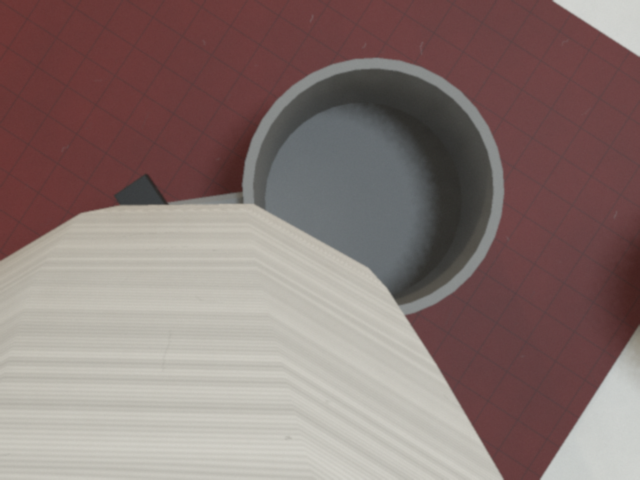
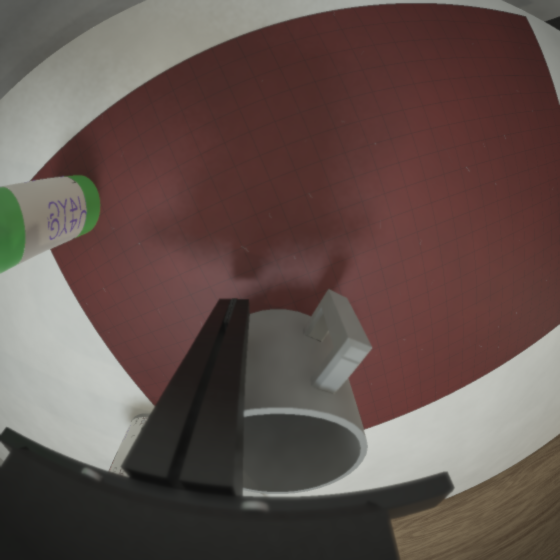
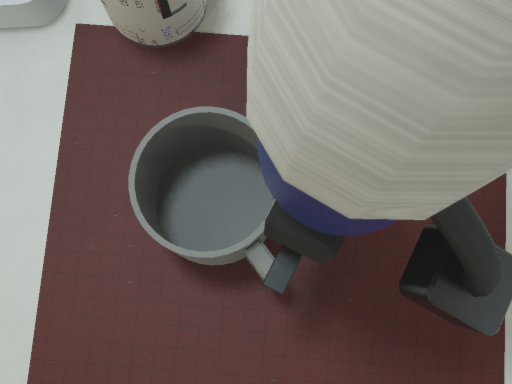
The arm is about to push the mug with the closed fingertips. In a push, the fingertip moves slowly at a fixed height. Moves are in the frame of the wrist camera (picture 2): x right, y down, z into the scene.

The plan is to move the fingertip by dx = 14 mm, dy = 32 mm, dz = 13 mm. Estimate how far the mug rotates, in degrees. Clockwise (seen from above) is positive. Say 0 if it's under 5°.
0

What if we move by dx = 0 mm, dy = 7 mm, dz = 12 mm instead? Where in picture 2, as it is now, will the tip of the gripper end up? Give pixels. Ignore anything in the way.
(238, 316)

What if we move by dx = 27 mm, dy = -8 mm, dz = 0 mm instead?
(289, 290)
